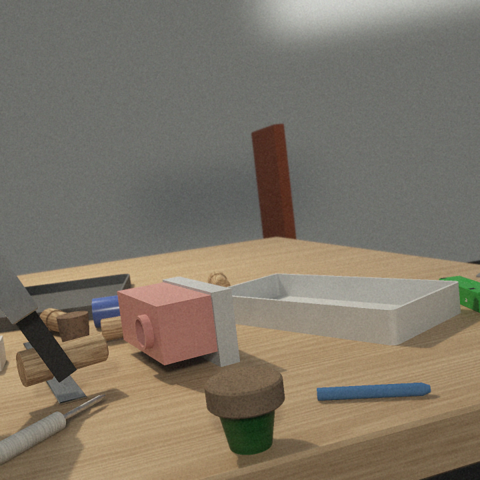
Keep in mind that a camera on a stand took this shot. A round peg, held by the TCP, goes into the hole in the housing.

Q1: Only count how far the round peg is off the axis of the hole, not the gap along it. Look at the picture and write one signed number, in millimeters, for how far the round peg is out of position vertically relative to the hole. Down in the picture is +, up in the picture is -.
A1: +3 mm
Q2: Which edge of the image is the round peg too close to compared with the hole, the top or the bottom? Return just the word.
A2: bottom
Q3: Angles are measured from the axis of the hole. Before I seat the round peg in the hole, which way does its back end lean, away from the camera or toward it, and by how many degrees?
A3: Toward the camera, by 6 degrees.
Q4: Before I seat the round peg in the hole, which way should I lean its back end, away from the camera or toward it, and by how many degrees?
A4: Away from the camera, by 6 degrees.
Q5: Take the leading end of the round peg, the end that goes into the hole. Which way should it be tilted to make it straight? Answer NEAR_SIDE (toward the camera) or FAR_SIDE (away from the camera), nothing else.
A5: NEAR_SIDE
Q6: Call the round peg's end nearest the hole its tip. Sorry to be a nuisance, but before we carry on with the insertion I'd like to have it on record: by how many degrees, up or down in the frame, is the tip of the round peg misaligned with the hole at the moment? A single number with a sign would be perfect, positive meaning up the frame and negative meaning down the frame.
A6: +3°
